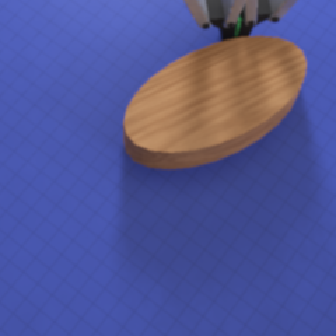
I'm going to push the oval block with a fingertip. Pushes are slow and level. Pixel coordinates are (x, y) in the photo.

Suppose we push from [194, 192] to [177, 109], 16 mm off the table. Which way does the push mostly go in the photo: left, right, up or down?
up

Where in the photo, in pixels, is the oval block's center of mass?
[214, 101]

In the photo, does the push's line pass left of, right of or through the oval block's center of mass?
Left of it

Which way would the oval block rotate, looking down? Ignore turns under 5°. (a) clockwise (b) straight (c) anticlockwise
a
